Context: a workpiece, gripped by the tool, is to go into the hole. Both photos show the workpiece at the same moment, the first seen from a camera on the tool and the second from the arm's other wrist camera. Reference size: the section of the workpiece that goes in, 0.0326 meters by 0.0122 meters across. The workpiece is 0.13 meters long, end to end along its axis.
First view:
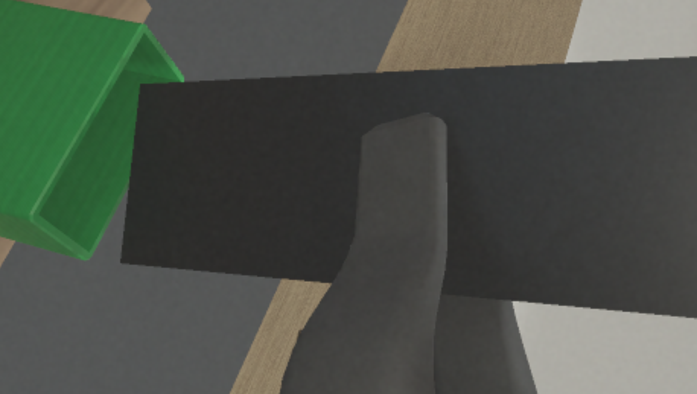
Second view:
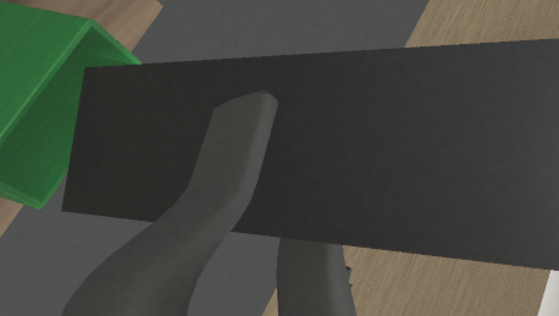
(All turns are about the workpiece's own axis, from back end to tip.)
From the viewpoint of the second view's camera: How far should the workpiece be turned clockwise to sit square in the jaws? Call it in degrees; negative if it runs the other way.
24
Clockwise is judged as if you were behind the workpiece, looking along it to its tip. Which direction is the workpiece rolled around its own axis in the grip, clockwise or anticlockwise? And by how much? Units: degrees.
anticlockwise, 24°
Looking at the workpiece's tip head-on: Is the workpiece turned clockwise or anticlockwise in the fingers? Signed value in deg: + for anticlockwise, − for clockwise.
-24
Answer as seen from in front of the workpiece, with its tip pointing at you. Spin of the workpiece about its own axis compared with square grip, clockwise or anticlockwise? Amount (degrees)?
clockwise, 24°
